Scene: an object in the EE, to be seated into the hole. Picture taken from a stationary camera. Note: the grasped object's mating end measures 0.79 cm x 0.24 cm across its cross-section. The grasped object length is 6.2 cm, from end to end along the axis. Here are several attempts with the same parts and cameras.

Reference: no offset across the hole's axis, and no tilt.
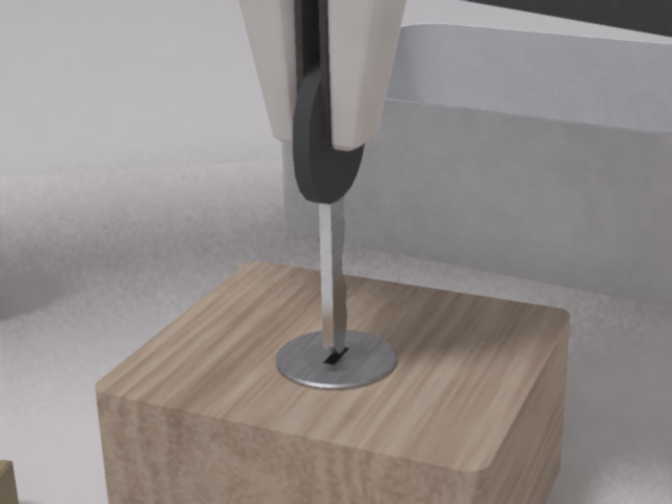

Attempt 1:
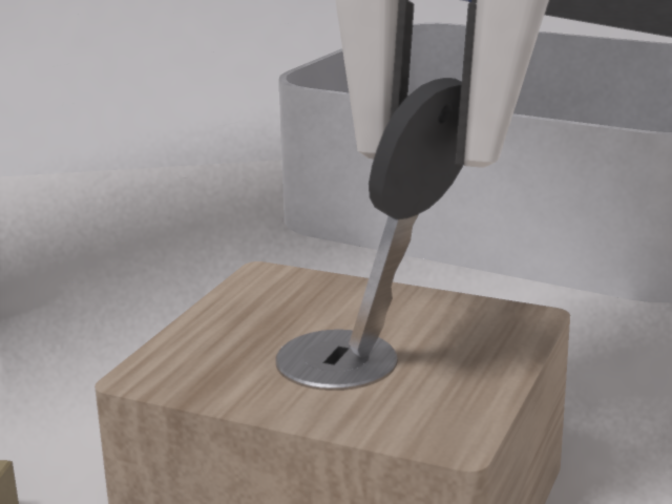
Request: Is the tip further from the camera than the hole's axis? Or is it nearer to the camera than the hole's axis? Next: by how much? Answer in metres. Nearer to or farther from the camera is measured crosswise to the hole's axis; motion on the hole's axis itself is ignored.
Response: nearer, 0.0004 m
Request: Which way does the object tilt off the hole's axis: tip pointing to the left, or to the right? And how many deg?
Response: left, 15.3 degrees
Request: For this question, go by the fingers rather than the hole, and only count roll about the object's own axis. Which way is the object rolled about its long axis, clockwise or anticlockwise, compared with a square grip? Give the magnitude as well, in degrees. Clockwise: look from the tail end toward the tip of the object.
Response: clockwise, 28.6 degrees
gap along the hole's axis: 0.0006 m

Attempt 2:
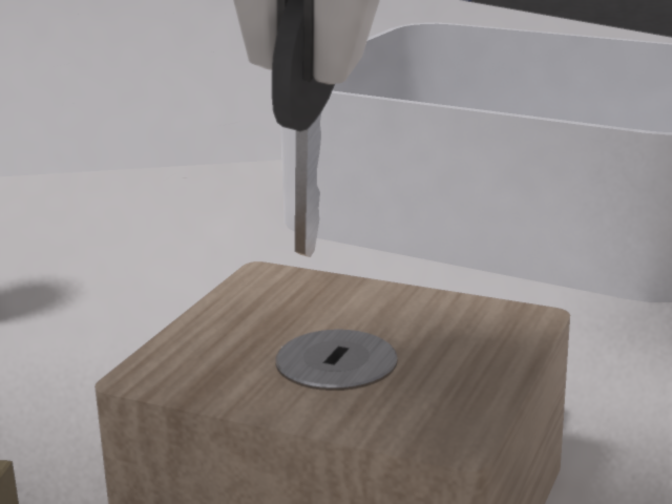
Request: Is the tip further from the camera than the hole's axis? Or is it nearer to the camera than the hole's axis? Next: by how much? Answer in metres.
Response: further, 0.0034 m
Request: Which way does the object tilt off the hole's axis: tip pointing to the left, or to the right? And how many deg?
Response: left, 2.5 degrees
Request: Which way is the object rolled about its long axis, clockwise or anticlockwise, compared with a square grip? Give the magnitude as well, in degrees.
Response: 0.0 degrees
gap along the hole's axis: 0.0221 m

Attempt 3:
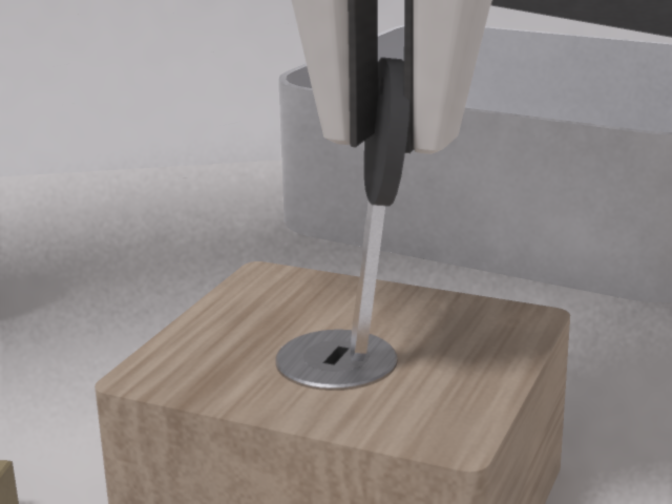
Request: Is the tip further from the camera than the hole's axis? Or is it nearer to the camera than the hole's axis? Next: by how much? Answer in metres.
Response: nearer, 0.0041 m
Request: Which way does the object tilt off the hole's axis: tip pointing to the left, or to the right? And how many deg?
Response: left, 7.4 degrees
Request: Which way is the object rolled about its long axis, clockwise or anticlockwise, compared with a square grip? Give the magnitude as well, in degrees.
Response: anticlockwise, 29.4 degrees
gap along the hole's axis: 0.0015 m

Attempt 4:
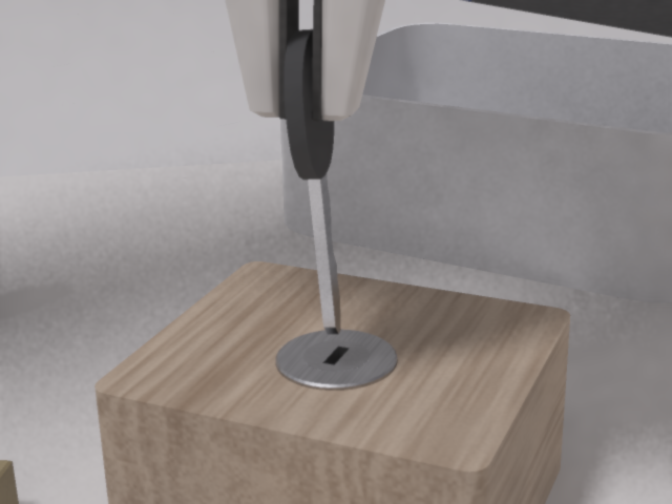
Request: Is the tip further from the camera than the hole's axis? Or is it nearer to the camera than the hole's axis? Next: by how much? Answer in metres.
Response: nearer, 0.0024 m
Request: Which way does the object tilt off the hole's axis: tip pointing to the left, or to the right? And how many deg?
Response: right, 4.2 degrees
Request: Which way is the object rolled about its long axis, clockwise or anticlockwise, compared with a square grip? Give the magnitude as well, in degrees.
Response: 0.0 degrees
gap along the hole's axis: 0.0068 m

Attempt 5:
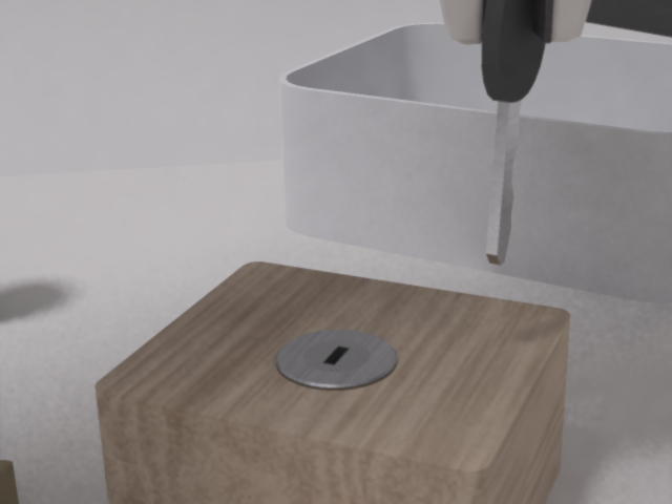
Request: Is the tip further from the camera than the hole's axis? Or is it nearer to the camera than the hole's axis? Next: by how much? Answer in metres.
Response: further, 0.0063 m
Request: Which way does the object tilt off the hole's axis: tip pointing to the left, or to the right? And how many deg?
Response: left, 2.8 degrees
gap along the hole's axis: 0.0187 m

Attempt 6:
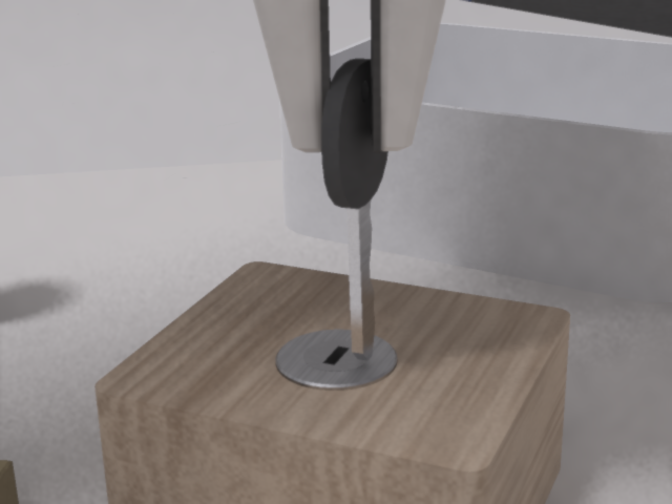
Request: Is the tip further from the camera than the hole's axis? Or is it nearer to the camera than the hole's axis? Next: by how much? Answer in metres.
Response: nearer, 0.0032 m
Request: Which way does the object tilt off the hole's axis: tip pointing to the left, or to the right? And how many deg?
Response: right, 1.1 degrees
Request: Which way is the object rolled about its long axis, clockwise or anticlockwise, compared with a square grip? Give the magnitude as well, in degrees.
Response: clockwise, 21.8 degrees
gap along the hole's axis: 0.0012 m

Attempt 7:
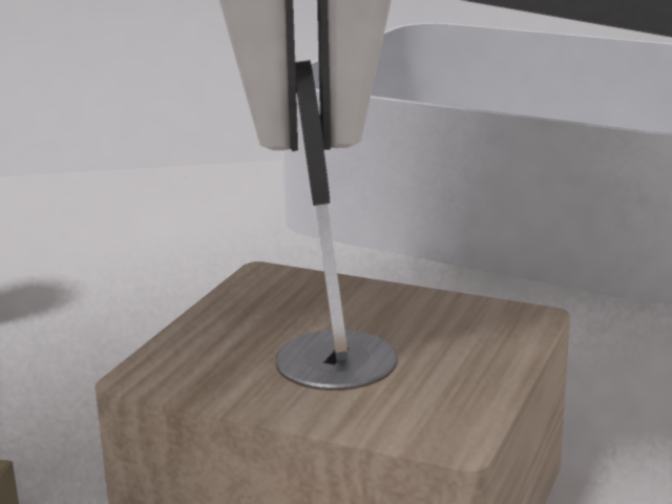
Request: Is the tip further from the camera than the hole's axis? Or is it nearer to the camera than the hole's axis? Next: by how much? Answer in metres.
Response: nearer, 0.0017 m
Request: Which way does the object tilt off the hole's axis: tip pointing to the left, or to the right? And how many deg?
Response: right, 6.1 degrees
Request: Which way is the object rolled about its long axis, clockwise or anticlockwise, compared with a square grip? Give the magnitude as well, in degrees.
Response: clockwise, 0.3 degrees
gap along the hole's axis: 0.0004 m
